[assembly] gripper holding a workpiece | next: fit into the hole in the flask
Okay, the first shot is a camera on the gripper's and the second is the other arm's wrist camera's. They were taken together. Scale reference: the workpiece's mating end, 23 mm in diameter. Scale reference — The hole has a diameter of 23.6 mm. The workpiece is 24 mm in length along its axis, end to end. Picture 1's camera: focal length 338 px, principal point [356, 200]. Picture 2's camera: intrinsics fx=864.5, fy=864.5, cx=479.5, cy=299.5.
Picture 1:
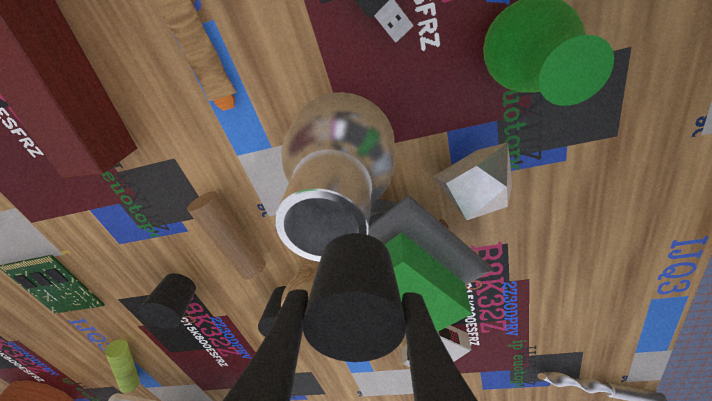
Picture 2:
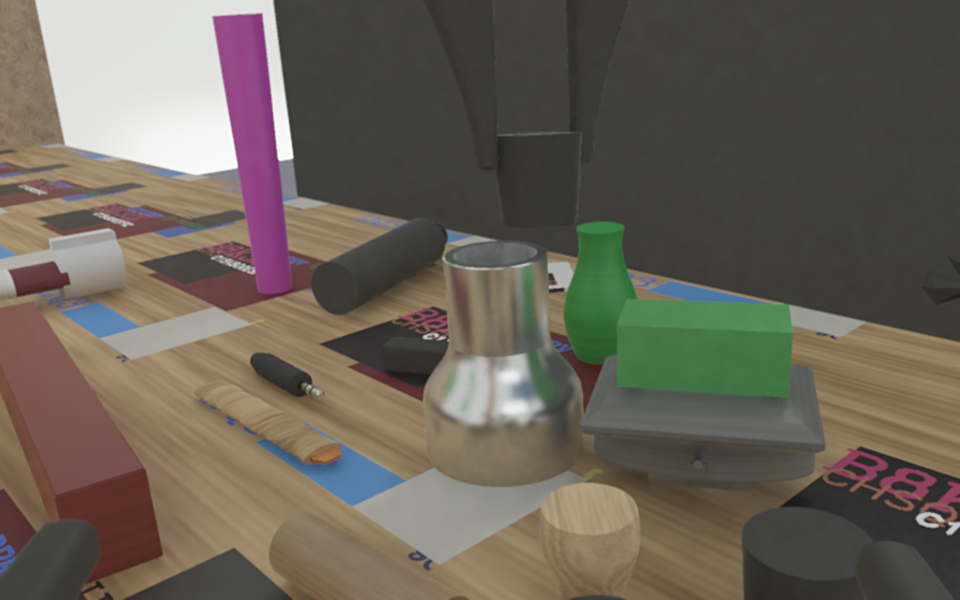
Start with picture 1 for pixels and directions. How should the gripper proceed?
Tilt the workpiece's back end 3° left and 6° away from the camera, pivoting on its leading end. Move the workpiece 12.2 mm left and 3.3 mm towards the camera. Then slide it straight in.
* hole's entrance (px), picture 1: [321, 229]
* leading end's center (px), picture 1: [355, 262]
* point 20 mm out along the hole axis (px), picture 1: [308, 277]
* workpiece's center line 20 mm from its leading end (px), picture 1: [354, 314]
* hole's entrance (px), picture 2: [495, 253]
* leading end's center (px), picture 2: [539, 222]
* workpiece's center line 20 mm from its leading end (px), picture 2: [537, 149]
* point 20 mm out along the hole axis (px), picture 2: [491, 183]
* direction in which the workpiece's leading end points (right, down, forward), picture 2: [0.04, 0.98, 0.21]
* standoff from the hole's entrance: 8.1 mm
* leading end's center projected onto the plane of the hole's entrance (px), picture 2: [540, 250]
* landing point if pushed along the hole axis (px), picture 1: [357, 243]
